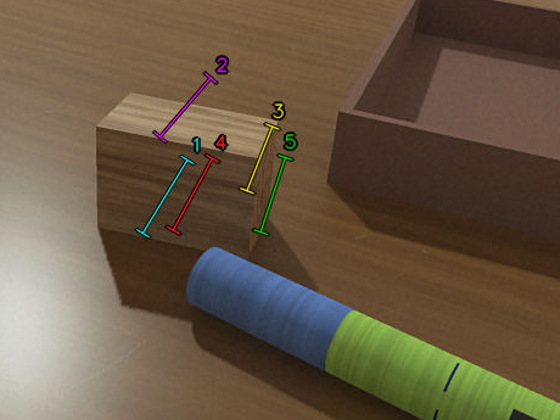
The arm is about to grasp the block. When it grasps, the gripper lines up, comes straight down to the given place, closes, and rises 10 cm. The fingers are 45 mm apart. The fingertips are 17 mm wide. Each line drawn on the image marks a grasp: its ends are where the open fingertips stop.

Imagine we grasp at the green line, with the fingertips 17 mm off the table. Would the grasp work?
Yes
